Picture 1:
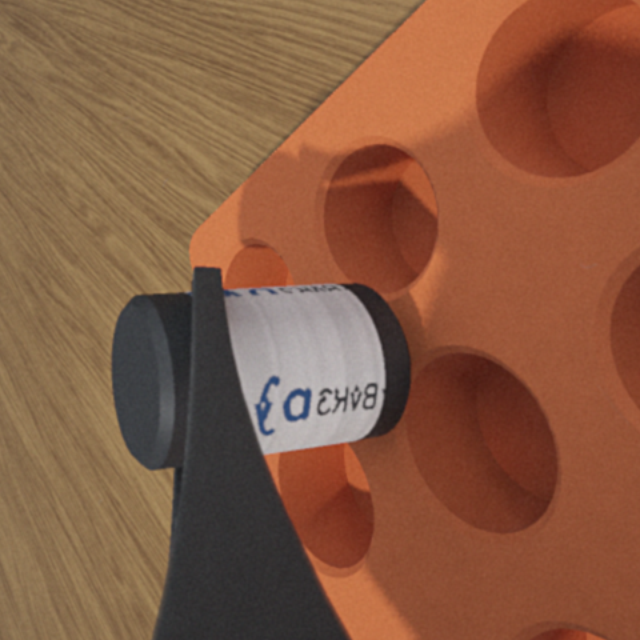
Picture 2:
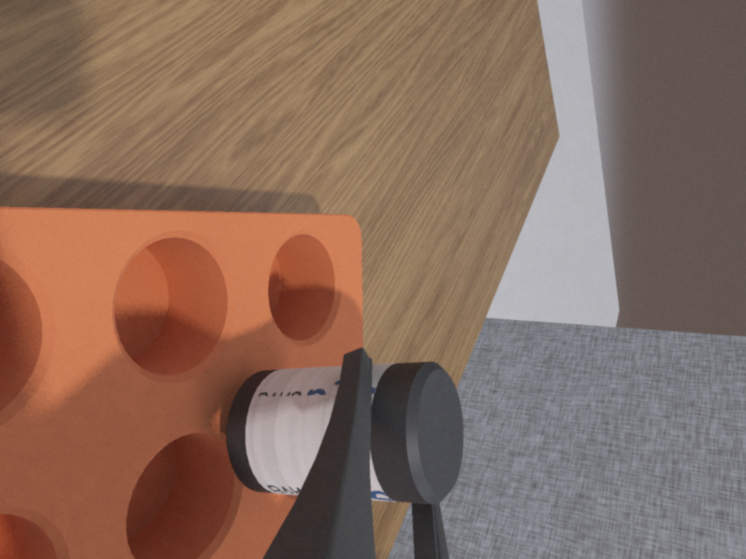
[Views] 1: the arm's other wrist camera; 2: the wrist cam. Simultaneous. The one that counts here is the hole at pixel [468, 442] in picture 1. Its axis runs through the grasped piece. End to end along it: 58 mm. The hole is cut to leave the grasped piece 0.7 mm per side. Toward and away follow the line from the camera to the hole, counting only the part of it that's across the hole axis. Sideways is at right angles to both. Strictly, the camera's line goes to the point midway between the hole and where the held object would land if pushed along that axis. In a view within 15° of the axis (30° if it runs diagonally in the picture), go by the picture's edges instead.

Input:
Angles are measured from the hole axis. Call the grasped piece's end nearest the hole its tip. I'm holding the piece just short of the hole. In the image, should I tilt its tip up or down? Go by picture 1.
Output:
Up

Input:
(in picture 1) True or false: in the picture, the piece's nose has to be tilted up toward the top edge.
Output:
True

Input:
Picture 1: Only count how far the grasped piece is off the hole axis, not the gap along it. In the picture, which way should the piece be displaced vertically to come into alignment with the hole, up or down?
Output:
Down

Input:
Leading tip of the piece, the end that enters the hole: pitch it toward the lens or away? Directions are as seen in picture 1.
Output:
Away

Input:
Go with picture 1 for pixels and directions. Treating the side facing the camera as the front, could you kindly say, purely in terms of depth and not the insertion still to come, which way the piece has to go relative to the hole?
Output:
Toward the front

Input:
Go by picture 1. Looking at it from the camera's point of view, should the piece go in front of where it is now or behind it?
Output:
front

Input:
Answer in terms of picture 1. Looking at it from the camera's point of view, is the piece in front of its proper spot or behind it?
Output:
behind
